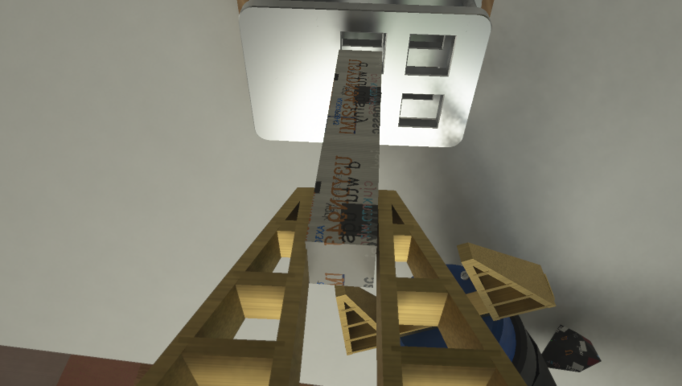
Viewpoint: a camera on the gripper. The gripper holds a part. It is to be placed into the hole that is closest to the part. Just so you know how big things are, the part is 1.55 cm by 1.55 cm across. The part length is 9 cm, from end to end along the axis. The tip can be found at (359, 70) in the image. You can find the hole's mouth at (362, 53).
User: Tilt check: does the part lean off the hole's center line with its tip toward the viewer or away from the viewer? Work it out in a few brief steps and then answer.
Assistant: If it were straight, the part would be seen about 31° from end-on
It's seen about 29° from end-on
Its tail end leans 31 - 29 = 2° toward the viewer, so its tip points away from the viewer
So: Away
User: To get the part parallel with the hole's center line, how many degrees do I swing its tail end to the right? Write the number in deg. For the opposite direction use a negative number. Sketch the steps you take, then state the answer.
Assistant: Tip at (359, 70)
50 mm back along its center line: (351, 155)
If it were straight, that would be at (357, 160)
The difference has a component of 5.9 px to the left
At about 3.43 px/mm, that's 5.9 / 3.43 = 1.7 mm
Its tail end leans asin(1.7 / 50) = 2° that way, so its tip points to the right
So: 2
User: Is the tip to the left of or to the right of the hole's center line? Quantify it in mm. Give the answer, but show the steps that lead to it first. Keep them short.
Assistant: Tip at (359, 70), hole at (362, 53)
Gap along the axis ≈ 12.5 mm
Pushed straight in, it lands at (360, 52)
Its miss has a component of 2.4 px to the left
Scale that way ≈ 2.58 px/mm
Offset = 2.4 / 2.58 = 0.9 mm
So: 0.9 mm left
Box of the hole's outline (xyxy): [340, 32, 386, 73]
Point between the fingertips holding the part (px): (346, 198)
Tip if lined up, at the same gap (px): (362, 70)
